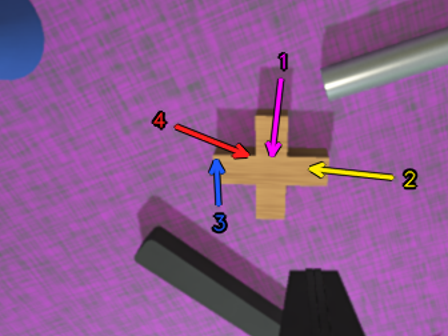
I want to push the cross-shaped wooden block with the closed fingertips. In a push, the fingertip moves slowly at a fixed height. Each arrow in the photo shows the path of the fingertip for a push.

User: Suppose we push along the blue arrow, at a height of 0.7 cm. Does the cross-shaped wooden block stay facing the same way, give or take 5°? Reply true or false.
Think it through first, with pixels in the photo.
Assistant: The push goes from [218, 204] to [216, 161].
In the photo, it goes mostly up.
The center of mass is at [271, 165].
The push's line passes left of the center of mass.
Pushing up, left of the center of mass, turns it clockwise.
Answer: false
